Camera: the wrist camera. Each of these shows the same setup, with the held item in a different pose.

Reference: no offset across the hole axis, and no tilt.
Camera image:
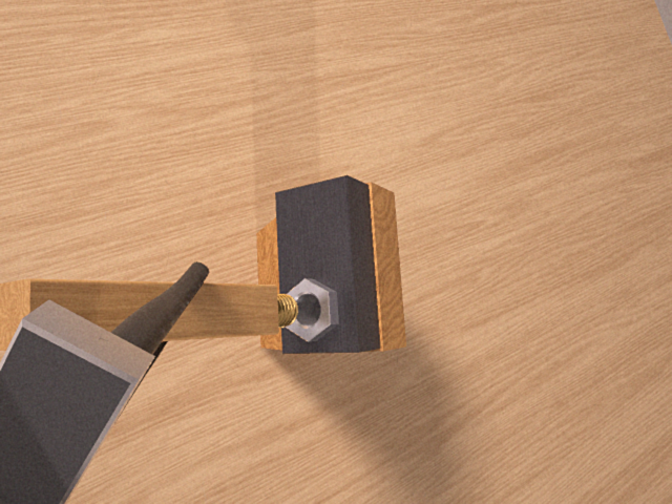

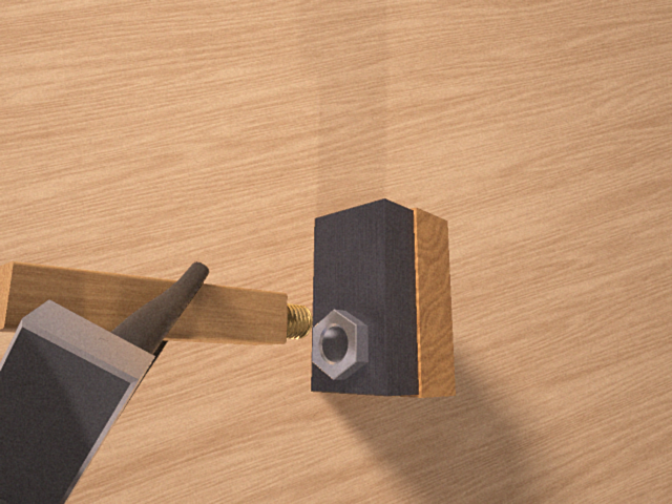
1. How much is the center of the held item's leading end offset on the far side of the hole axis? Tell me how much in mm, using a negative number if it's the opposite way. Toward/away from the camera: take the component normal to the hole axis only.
10
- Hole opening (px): [333, 343]
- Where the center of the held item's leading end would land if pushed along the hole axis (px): [319, 323]

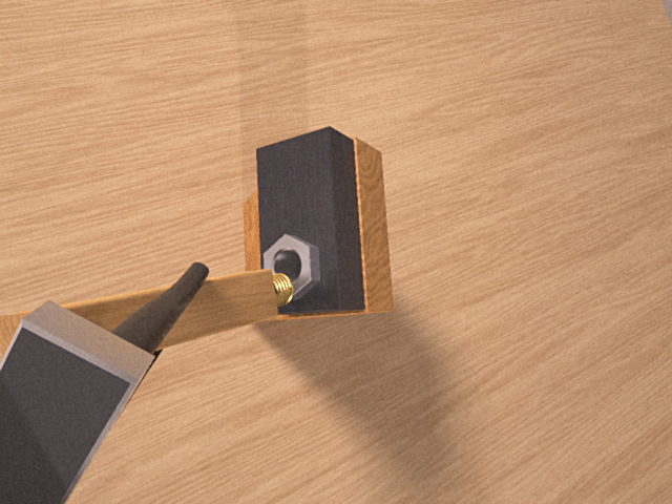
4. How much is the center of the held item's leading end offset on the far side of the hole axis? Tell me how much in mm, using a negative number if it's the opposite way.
1
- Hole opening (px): [286, 266]
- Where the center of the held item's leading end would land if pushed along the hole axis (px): [282, 289]

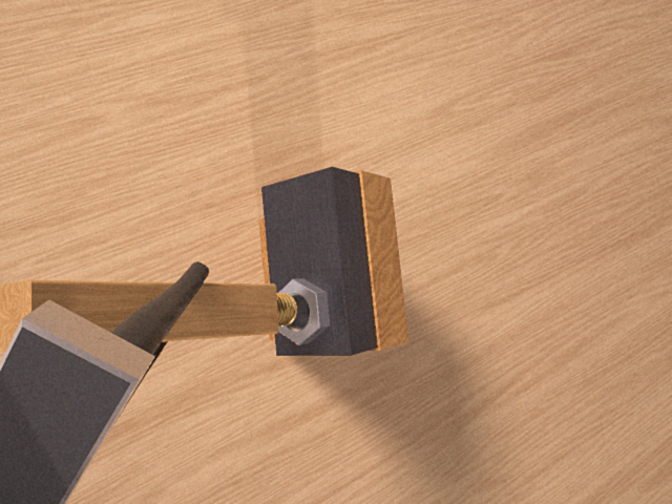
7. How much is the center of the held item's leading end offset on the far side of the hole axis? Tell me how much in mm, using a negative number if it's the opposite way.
2
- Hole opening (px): [295, 312]
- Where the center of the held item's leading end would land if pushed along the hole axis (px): [291, 308]

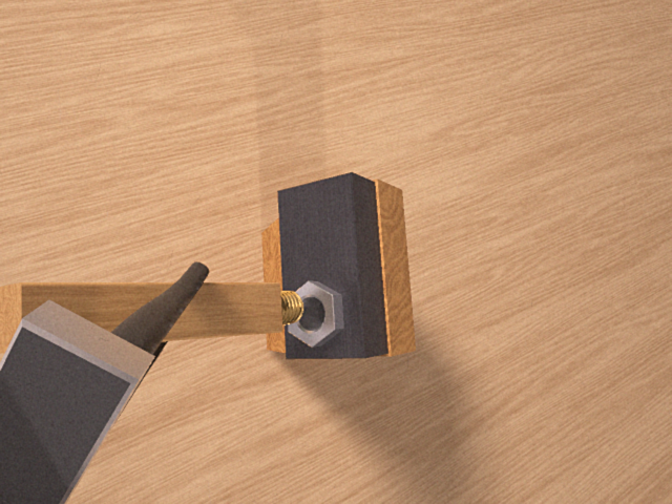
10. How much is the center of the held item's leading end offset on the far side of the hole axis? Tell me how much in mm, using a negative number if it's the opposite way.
4
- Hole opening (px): [309, 313]
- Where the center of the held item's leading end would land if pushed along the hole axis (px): [303, 307]

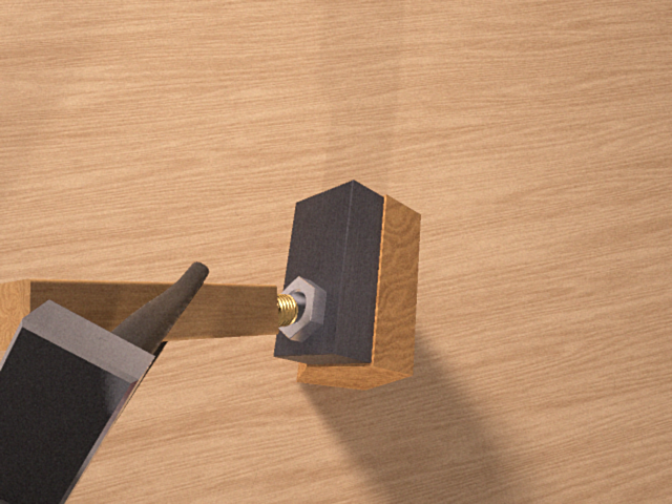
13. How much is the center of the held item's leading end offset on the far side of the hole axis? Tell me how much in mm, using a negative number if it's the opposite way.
-5
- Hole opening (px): [293, 306]
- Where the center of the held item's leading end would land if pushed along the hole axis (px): [297, 314]

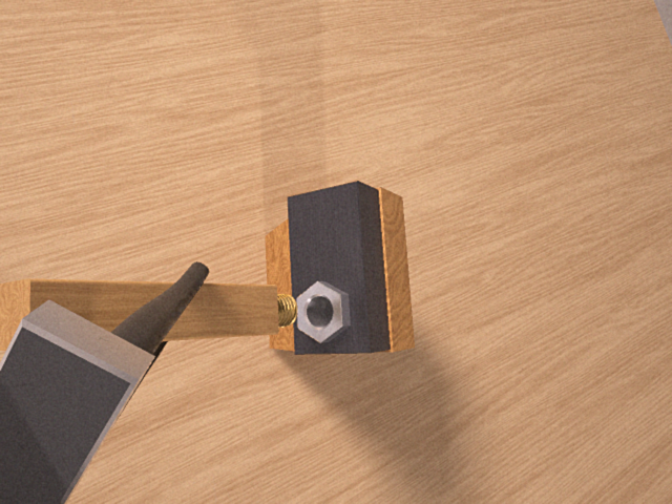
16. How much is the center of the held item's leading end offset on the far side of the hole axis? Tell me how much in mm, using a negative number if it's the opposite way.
1
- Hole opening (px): [318, 311]
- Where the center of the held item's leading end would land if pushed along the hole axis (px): [316, 309]

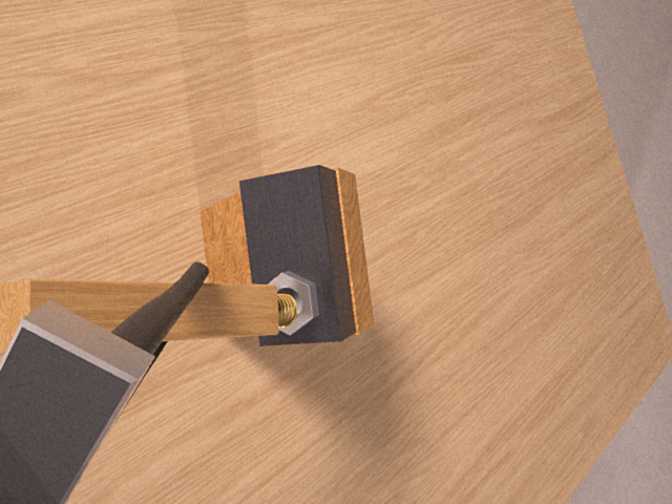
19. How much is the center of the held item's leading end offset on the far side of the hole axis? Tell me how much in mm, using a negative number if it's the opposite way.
-5
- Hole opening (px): [285, 303]
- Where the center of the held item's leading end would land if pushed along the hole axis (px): [296, 306]
